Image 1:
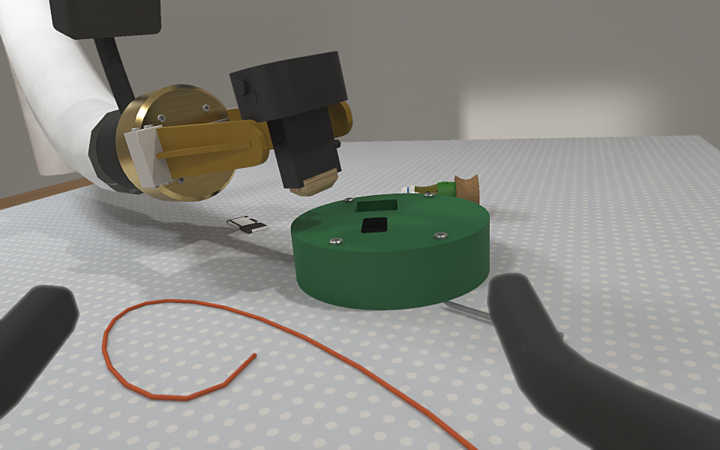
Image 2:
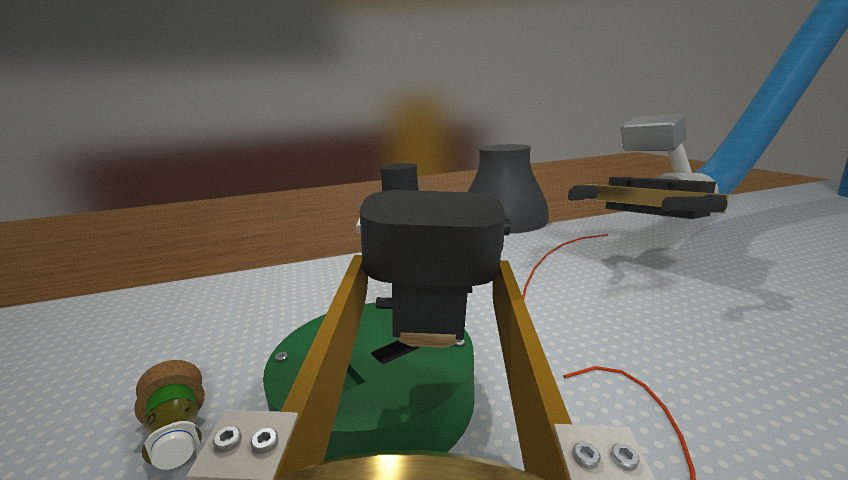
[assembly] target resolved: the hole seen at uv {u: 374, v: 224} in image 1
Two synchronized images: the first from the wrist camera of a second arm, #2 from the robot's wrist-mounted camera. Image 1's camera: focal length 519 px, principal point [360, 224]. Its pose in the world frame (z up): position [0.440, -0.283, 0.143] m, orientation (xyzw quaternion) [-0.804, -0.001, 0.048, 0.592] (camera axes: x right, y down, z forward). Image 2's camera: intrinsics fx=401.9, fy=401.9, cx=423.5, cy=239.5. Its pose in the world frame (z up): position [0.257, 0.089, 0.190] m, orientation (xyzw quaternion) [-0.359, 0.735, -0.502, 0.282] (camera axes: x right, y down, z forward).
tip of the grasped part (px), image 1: [316, 191]
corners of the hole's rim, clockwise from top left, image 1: [363, 218], [387, 216], [387, 231], [360, 233]
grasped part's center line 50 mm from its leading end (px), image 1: [294, 100]
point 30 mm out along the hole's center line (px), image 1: [370, 172]
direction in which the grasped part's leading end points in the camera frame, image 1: [0.21, 0.94, 0.28]
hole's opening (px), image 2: [397, 348]
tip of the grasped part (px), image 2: [427, 341]
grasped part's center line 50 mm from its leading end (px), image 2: [431, 249]
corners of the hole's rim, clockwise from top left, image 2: [369, 352], [411, 334], [425, 344], [382, 365]
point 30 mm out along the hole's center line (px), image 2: [393, 301]
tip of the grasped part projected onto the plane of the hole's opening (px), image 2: [430, 376]
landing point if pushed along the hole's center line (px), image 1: [320, 227]
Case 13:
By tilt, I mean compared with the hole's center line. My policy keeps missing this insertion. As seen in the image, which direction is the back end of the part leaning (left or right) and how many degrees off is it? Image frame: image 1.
Left, 8 degrees
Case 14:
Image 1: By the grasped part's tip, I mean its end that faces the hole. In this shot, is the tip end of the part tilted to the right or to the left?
It's tilted to the right.
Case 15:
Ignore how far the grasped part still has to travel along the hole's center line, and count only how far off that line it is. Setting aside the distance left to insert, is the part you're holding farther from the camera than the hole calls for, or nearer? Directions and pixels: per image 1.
Farther
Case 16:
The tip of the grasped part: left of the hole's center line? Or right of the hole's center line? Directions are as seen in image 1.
left
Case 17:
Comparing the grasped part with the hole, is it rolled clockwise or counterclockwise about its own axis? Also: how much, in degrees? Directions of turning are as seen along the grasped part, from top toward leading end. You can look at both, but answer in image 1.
clockwise, 38 degrees
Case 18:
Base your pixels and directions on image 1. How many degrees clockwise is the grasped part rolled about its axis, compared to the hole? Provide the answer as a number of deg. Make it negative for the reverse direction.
38
